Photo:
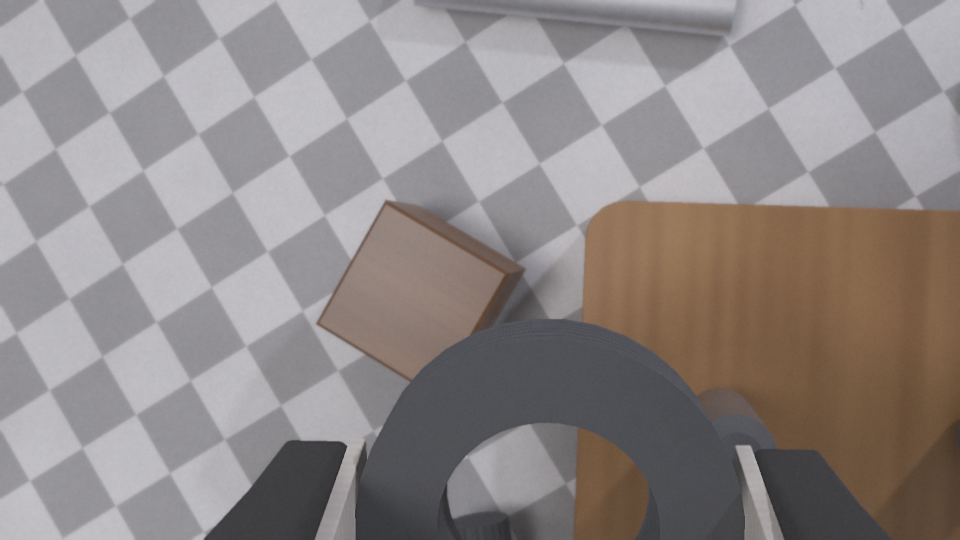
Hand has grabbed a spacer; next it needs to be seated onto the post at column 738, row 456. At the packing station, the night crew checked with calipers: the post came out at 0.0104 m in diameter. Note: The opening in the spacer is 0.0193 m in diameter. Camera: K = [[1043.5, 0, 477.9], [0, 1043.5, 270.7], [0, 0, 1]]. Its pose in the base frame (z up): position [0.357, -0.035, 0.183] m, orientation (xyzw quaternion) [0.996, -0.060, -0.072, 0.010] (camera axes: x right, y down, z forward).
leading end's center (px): (547, 490)
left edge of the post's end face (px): (713, 456)
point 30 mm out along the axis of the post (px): (768, 517)
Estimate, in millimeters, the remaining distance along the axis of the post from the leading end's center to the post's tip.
Can't tell exactly when looking along the axis: probably 30 to 45 mm. A side view would settle it.
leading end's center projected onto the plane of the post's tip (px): (570, 420)
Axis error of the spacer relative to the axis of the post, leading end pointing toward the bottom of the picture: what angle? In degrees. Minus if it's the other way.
-7
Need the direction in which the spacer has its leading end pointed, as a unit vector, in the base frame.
[-0.06, 0.13, -0.99]
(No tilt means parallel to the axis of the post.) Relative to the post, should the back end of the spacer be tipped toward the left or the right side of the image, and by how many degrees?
Toward the left side, 5 degrees
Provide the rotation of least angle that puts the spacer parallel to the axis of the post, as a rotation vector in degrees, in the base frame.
[-7, -4, 0]
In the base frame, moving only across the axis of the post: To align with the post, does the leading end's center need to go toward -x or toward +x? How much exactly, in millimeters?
21.1 mm +x
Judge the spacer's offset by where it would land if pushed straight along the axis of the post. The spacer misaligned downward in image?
No
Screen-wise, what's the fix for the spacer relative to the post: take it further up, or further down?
Take it further down on the screen.
